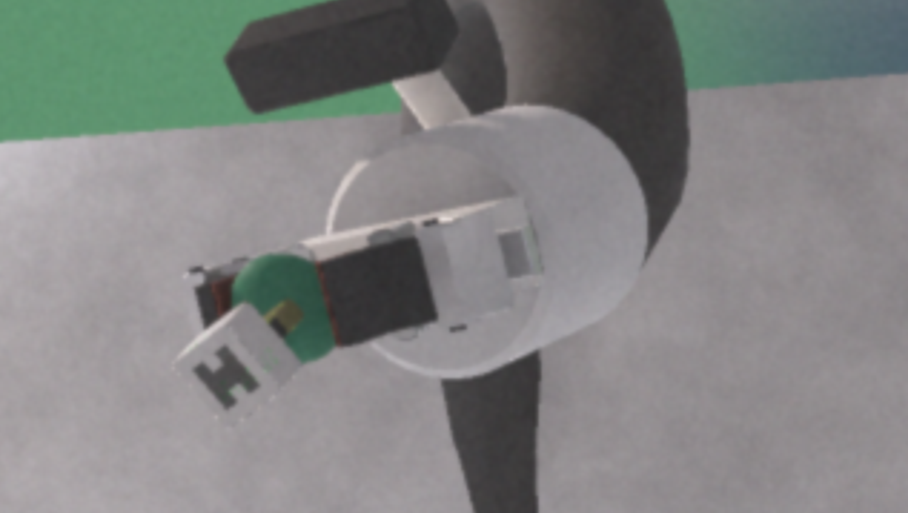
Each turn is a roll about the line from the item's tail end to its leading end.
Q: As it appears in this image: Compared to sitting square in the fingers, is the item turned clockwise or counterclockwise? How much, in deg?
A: 22° counterclockwise
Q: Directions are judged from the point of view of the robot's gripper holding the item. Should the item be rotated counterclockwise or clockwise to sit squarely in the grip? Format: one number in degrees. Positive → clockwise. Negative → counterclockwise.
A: -22
